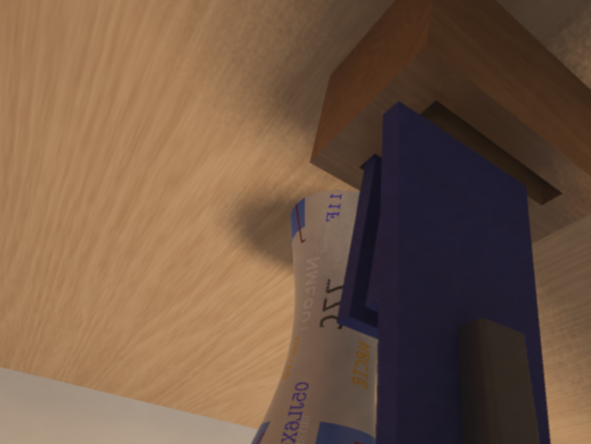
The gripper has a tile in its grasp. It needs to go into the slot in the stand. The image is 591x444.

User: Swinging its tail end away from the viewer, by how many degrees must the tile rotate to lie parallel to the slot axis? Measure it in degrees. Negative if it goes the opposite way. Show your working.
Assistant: If it were straight, the tile would be seen about 47° from end-on
It's seen about 50° from end-on
Its tail end leans 50 - 47 = 3° away from the viewer, so its tip points toward the viewer
=> -3

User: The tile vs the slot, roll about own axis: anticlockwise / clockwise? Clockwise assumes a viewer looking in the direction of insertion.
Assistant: clockwise

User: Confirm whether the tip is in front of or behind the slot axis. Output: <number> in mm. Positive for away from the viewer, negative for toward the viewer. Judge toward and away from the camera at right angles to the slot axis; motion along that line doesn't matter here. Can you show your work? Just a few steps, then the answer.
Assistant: Tip at [460, 152], slot at [494, 158]
Gap along the axis ≈ 6.1 mm
Pushed straight in, it lands at [462, 133]
Its miss has a component of 22.9 px toward the viewer
Scale that way ≈ 2.92 px/mm
Offset = 22.9 / 2.92 = 7.8 mm
=> -7.8

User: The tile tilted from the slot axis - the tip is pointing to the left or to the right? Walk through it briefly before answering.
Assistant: Tip at [460, 152]
30 mm back along its center line: [465, 264]
If it were straight, that would be at [451, 260]
The difference has a component of 14.7 px to the right
At about 4.65 px/mm, that's 14.7 / 4.65 = 3.2 mm
Its tail end leans asin(3.2 / 30) = 6° that way, so its tip points to the left
=> left
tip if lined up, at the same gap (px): [493, 177]
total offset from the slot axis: 11.4 mm
